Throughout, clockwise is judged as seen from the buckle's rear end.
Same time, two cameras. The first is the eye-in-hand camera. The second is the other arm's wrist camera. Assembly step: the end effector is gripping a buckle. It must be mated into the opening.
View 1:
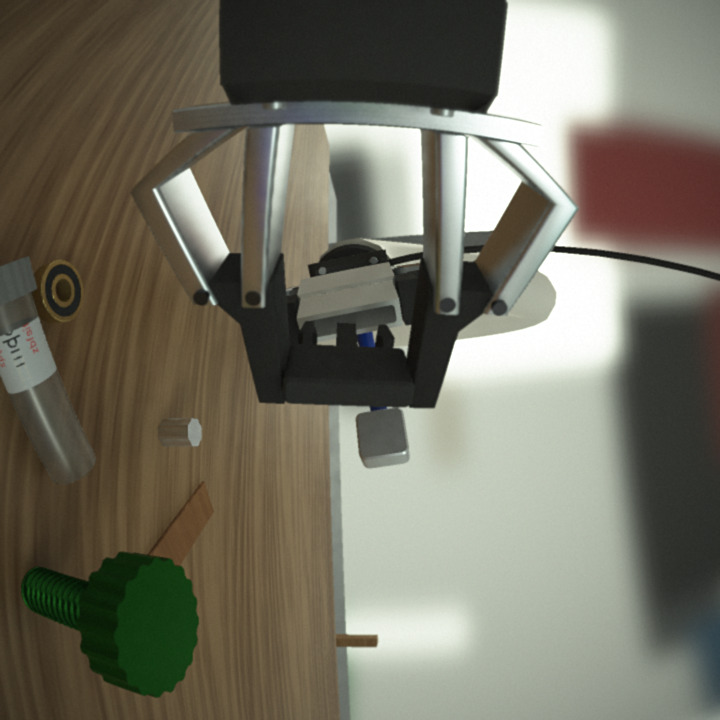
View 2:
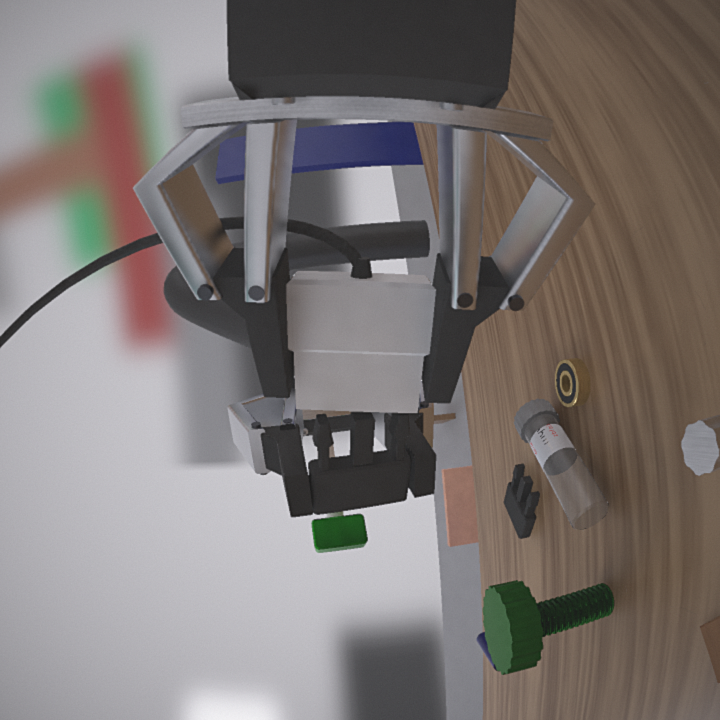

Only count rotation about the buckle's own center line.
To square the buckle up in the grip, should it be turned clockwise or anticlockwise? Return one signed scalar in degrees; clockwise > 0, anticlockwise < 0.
-2
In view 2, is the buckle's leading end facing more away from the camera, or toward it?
Toward
